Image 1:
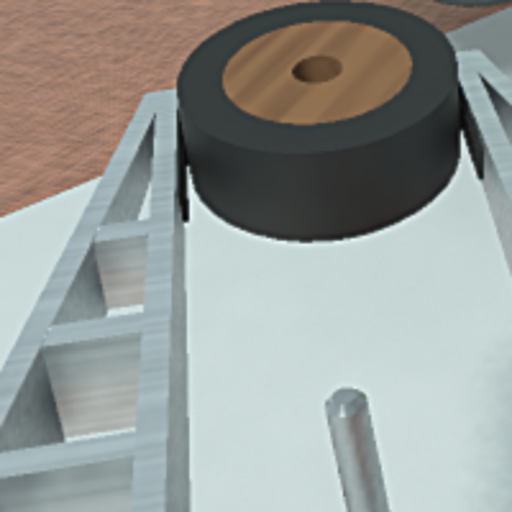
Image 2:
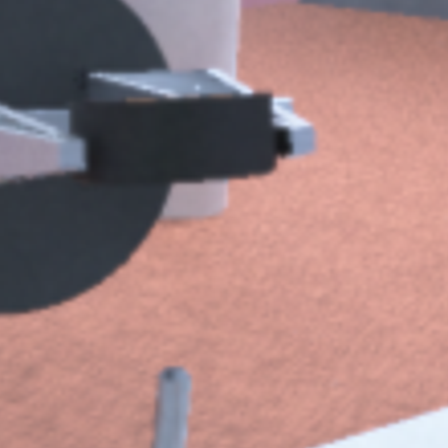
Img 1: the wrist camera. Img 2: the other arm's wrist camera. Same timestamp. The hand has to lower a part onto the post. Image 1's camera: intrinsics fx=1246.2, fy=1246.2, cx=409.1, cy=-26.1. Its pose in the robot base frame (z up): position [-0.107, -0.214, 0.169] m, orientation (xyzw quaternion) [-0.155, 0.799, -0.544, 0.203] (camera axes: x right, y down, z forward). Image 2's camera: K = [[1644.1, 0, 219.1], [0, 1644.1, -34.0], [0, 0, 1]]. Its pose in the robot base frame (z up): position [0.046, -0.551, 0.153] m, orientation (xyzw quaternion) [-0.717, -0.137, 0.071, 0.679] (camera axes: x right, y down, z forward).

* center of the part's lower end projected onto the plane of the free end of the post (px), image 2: (157, 374)
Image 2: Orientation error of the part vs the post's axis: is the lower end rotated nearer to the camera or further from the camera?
nearer
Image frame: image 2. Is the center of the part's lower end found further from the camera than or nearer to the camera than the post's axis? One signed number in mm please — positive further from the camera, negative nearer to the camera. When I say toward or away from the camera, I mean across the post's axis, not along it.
-3
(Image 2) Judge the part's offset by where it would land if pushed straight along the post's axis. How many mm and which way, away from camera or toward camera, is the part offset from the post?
3 mm toward the camera.
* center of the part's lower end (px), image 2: (174, 177)
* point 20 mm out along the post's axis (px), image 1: (314, 253)
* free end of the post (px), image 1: (344, 395)
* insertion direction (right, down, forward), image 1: [0.16, 0.93, 0.33]
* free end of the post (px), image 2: (175, 368)
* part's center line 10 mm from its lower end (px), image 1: (319, 85)
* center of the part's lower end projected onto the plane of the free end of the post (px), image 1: (370, 376)
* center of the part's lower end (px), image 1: (326, 158)
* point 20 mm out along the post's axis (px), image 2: (185, 241)
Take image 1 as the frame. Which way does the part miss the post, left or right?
right
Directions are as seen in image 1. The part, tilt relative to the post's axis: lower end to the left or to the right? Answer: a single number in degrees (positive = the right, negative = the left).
-4
